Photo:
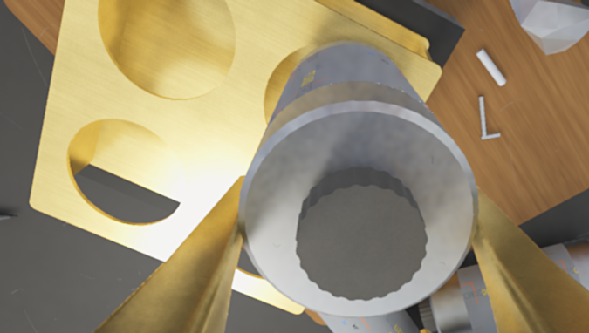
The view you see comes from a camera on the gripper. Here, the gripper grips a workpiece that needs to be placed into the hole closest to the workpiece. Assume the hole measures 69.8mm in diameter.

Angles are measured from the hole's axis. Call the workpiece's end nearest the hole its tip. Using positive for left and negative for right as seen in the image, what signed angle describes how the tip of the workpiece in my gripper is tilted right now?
3.3°
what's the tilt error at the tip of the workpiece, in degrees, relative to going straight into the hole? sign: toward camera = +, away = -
-5.7°
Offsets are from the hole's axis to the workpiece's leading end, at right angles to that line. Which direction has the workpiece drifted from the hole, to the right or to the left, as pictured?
It has drifted to the right.
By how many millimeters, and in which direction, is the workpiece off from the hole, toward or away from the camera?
7.6 mm toward the camera
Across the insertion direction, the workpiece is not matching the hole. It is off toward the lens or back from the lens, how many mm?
Toward the lens, 7.6 mm.
